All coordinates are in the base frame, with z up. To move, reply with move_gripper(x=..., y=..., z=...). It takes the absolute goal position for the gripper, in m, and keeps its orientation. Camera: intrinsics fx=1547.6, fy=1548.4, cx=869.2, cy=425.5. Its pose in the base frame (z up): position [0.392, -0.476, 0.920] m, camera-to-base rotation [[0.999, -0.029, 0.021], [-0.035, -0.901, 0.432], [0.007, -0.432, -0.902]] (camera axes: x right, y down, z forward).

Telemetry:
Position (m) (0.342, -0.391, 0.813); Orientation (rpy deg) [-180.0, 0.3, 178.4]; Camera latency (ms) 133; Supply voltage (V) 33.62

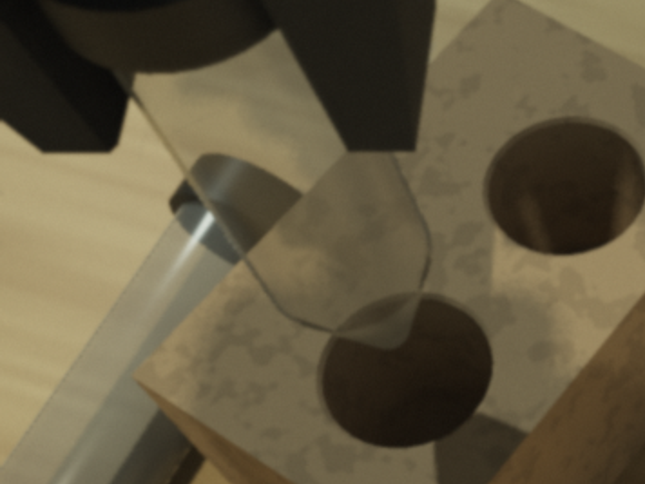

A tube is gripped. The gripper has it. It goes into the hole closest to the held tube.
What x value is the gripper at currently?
0.342 m
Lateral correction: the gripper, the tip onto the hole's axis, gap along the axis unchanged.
move_gripper(x=0.342, y=-0.391, z=0.813)
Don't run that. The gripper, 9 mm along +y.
move_gripper(x=0.342, y=-0.382, z=0.813)
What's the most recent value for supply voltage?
33.62 V
